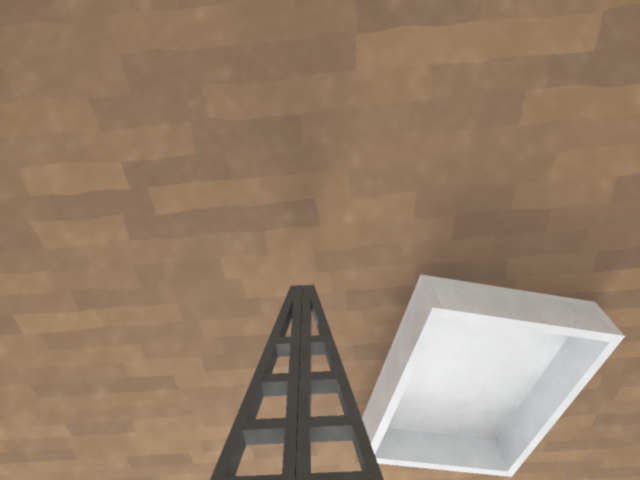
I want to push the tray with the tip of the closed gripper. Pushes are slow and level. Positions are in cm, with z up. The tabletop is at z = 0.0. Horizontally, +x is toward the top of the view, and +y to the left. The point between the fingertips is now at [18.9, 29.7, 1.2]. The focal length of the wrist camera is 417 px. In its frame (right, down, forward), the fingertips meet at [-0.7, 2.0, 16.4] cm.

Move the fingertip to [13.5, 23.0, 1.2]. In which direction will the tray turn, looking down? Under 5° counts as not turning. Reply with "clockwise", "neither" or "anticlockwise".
neither

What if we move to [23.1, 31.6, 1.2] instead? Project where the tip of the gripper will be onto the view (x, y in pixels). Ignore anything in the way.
[243, 193]

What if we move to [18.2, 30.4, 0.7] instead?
[284, 296]

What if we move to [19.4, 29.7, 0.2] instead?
[303, 264]
